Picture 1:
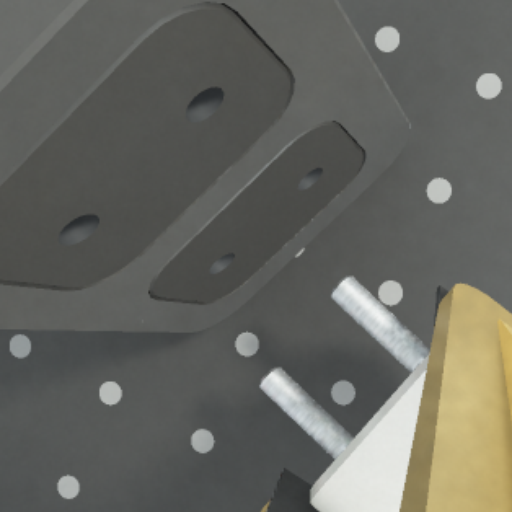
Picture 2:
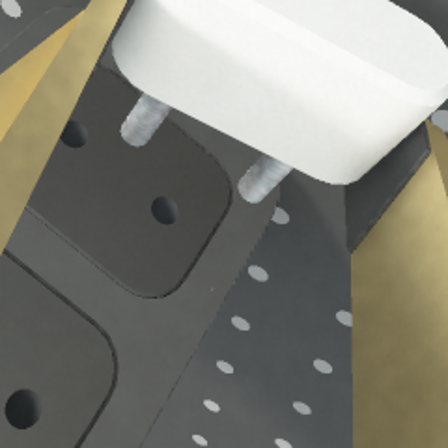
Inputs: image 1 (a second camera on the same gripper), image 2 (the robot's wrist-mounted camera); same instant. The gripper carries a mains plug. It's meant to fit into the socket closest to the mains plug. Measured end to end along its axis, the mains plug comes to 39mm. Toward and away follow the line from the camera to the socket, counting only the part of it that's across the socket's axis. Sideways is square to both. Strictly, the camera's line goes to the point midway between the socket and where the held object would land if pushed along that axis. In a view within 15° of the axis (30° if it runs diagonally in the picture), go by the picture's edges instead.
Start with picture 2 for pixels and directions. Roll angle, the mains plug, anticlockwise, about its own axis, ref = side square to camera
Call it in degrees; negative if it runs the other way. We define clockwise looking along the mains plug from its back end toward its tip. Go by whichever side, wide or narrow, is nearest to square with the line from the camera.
16
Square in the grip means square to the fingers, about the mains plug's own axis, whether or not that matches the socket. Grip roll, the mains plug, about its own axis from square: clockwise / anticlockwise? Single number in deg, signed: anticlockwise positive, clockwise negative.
0
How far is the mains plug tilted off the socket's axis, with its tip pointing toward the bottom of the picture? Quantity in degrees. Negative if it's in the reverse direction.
5
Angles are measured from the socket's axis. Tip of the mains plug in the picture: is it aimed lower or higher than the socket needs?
lower
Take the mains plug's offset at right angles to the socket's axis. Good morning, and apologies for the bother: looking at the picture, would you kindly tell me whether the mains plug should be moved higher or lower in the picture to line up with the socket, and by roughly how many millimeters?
Higher, by 6.7 mm
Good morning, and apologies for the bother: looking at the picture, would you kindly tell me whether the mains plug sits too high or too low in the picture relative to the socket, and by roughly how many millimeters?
Too low, by 6.7 mm
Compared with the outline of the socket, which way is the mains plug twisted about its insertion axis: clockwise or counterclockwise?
It's twisted counterclockwise.
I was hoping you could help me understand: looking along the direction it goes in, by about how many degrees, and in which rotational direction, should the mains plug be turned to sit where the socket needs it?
13° clockwise
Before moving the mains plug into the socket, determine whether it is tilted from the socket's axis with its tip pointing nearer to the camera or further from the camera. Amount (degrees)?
0°
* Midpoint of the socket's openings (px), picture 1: (265, 221)
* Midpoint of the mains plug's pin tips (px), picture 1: (302, 331)
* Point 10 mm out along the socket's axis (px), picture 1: (308, 270)
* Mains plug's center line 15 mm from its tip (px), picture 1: (374, 399)
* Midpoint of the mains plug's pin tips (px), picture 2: (193, 163)
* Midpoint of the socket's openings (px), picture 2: (119, 172)
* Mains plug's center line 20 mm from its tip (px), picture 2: (253, 89)
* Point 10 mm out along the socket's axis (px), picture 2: (146, 145)
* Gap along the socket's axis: 16.8 mm
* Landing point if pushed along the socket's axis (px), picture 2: (143, 207)
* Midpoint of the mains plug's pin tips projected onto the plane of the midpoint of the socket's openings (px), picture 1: (230, 248)
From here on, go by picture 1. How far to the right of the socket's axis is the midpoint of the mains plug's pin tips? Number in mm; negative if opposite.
-6.8
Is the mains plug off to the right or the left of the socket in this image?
The left
